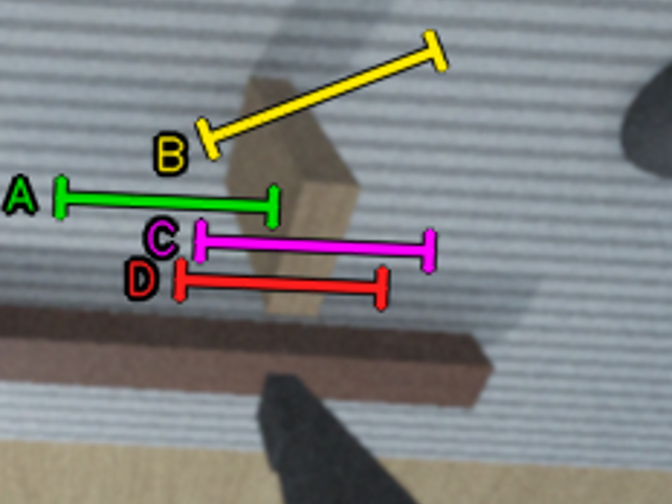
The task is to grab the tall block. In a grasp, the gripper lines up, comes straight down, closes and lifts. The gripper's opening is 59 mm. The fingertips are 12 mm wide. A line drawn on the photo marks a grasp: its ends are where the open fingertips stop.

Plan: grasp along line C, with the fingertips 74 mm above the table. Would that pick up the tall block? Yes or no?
Yes
